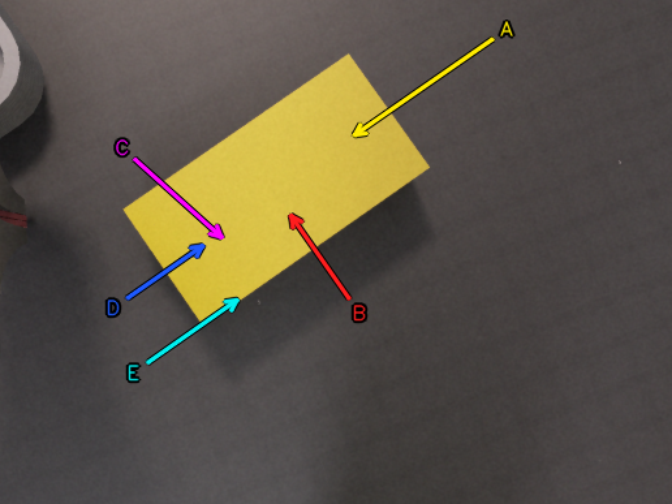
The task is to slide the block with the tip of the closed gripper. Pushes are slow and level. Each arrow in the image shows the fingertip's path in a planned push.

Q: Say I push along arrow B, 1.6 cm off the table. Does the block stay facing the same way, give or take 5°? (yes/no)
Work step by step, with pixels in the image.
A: The push goes from (348, 298) to (291, 216).
In the image, it goes mostly up.
The center of mass is at (277, 193).
The push's line passes through the center of mass.
Pushing up, through the center of mass, slides it with almost no turn.
Answer: yes
